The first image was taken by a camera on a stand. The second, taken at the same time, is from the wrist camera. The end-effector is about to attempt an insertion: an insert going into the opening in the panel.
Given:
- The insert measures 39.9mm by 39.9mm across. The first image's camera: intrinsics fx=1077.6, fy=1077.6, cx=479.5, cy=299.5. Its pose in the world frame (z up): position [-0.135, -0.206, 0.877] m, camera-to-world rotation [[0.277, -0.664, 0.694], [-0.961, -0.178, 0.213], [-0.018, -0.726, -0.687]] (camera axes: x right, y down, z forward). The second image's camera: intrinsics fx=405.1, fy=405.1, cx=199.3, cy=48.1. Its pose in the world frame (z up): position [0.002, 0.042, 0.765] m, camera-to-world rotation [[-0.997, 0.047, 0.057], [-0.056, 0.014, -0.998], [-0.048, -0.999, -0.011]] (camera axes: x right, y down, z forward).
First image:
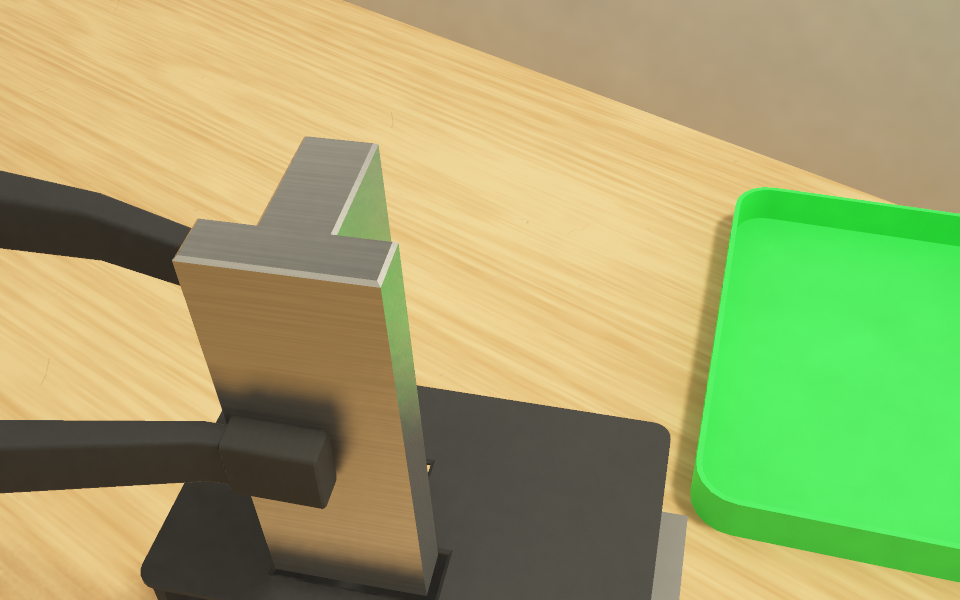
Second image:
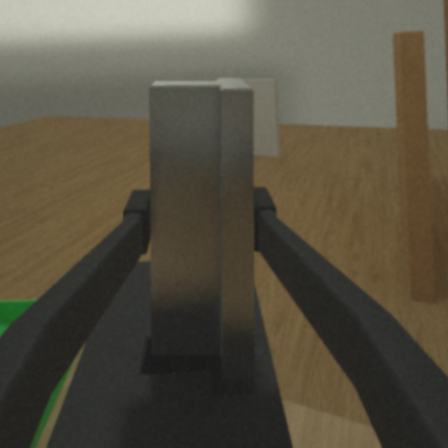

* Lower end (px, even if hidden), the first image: [372, 517]
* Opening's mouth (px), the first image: [376, 518]
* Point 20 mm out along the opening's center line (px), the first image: [369, 472]
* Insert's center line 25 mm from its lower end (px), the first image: [361, 461]
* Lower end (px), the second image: [200, 341]
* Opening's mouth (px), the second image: [195, 352]
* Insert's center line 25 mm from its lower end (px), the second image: [200, 283]
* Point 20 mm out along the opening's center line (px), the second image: [192, 305]
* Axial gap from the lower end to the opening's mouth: 4.1 mm
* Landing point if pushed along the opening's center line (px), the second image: [201, 351]
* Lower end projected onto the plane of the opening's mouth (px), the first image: [374, 526]
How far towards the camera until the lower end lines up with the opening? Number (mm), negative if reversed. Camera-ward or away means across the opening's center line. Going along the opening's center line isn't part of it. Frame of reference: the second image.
0.0
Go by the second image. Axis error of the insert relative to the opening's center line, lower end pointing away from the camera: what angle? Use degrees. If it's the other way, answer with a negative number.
1
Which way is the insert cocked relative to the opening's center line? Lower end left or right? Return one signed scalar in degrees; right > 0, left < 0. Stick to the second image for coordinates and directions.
-2
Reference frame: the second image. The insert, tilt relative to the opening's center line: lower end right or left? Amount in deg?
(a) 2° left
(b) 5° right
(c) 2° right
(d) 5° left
a
